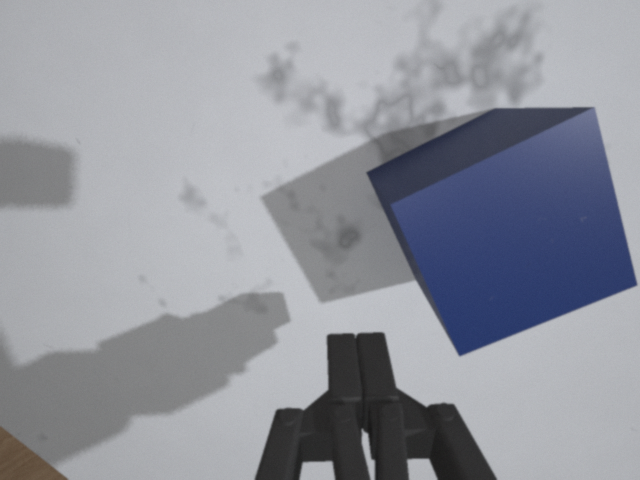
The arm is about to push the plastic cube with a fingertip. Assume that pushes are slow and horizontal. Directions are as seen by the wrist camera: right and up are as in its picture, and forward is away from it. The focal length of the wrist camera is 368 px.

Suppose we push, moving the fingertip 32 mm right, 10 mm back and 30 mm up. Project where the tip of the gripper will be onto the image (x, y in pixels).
[455, 269]

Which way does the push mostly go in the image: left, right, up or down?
right

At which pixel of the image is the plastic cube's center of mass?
[478, 219]

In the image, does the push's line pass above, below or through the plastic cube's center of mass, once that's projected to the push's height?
Through it

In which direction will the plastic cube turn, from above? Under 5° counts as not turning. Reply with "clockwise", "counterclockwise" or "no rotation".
no rotation

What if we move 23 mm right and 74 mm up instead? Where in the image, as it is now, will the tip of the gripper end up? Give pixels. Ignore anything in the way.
[419, 144]

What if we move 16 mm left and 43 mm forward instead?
[312, 322]

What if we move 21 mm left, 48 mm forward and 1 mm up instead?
[302, 319]
